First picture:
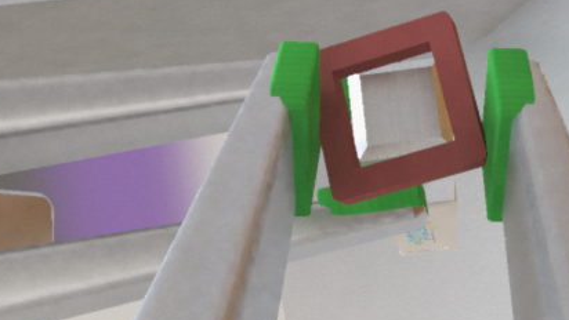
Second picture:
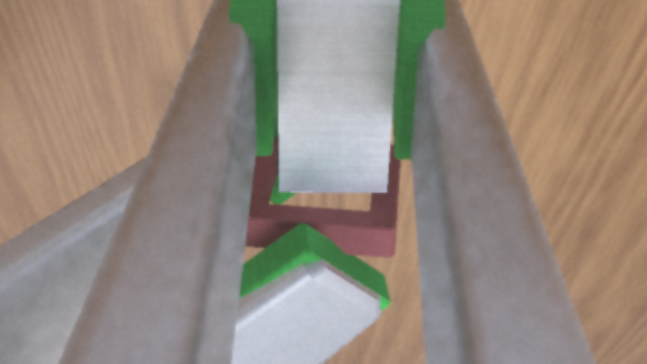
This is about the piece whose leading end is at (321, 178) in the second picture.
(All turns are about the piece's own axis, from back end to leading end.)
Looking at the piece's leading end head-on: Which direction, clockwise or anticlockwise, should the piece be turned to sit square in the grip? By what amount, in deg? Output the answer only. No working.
Anticlockwise, 15°
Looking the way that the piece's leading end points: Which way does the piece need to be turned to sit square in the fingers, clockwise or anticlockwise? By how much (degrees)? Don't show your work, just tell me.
Clockwise, 15°
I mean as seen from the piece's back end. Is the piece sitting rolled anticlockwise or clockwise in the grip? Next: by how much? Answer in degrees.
Anticlockwise, 15°
